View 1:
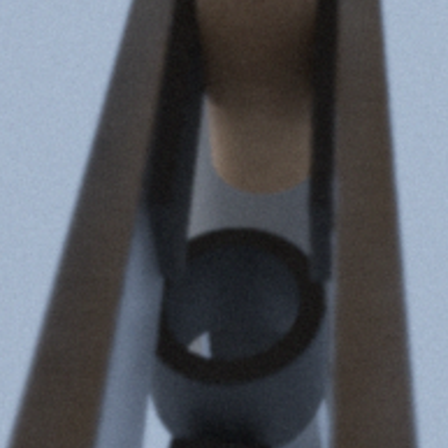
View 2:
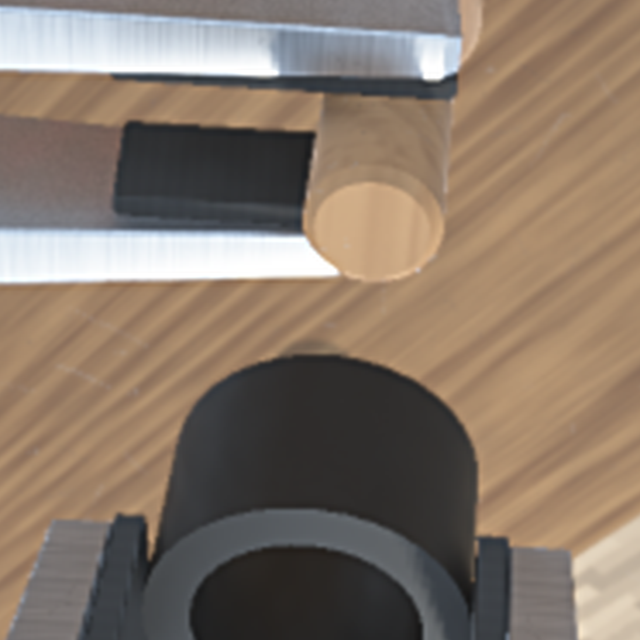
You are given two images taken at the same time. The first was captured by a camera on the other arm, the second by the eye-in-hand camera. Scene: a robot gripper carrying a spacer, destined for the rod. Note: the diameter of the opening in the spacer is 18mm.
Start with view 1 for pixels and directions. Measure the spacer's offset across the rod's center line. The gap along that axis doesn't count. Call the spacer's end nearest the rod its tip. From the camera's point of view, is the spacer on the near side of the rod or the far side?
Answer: The near side.
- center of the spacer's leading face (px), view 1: (232,300)
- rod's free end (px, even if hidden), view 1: (265,159)
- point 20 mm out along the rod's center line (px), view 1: (271,261)
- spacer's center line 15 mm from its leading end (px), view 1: (238,365)
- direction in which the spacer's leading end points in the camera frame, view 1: [0.00, -0.79, -0.62]
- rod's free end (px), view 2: (372,231)
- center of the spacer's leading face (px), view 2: (327,469)
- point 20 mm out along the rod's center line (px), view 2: (354,371)
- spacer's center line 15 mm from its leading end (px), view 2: (309,600)
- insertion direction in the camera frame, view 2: [0.08, -0.68, 0.73]
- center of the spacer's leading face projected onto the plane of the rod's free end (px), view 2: (352,277)
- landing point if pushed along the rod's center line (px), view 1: (220,167)
